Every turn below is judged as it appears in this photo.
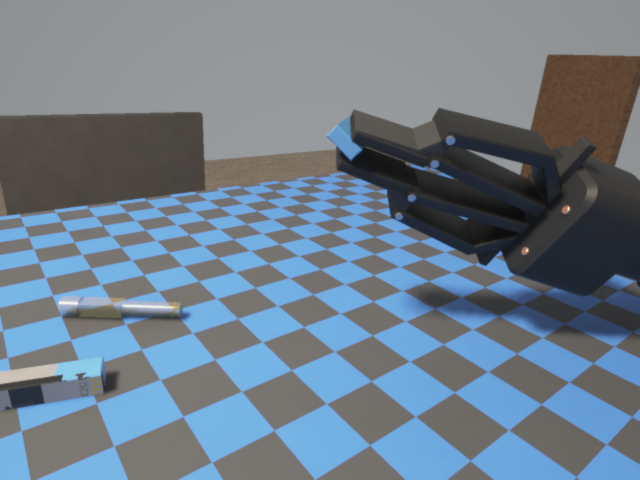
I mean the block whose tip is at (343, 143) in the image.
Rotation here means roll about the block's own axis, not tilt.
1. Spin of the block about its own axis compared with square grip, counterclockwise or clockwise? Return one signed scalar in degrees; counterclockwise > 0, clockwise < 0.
-16
